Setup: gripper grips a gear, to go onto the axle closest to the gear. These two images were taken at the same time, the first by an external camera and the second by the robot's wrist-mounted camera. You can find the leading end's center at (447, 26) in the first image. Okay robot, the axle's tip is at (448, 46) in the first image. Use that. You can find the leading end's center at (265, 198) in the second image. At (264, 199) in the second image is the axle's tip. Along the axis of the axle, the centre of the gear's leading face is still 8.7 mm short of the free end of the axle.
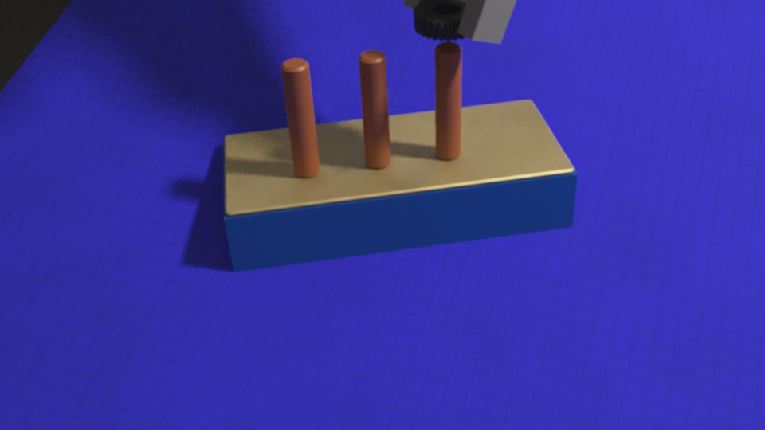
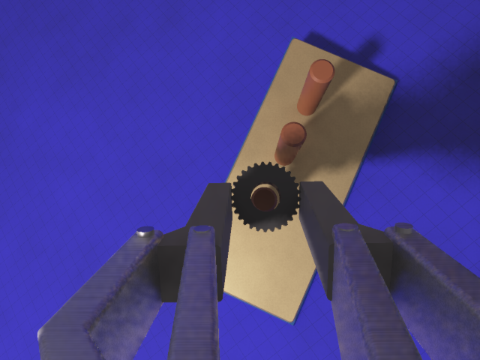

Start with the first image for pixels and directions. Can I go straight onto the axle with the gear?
Yes. It's lined up and straight, so slide it straight on.
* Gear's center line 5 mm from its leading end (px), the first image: (447, 15)
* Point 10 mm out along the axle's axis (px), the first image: (448, 24)
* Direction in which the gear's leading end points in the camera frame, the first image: [0.05, 0.81, 0.59]
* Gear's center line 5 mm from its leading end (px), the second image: (265, 197)
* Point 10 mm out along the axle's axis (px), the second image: (265, 198)
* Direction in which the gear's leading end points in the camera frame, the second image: [0.02, 0.12, 0.99]
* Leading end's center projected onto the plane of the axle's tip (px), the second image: (264, 199)
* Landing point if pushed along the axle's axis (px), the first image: (447, 46)
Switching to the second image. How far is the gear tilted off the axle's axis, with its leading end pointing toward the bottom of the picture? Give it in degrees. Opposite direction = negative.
0
